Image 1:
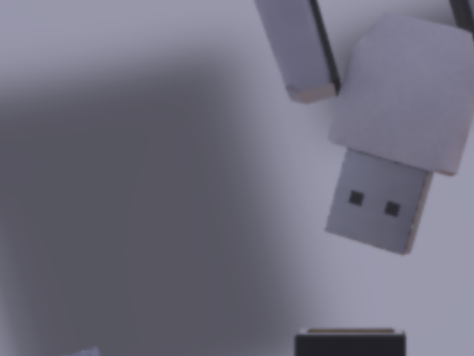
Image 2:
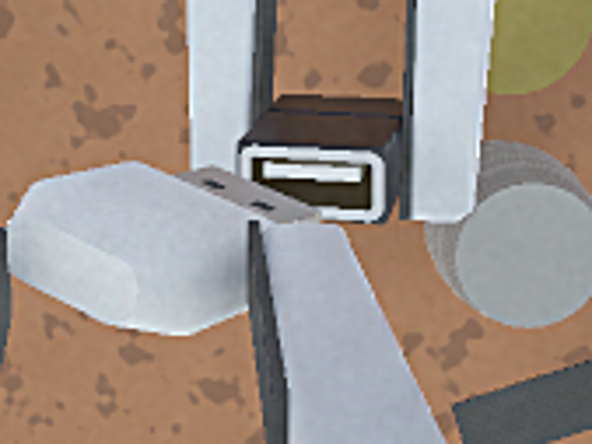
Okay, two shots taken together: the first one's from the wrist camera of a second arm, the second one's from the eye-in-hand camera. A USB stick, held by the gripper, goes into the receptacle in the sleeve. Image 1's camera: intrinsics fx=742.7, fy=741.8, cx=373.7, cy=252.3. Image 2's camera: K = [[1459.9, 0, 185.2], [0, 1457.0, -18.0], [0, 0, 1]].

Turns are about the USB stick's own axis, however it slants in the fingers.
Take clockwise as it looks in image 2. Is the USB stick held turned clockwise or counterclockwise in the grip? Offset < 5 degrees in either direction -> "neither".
clockwise
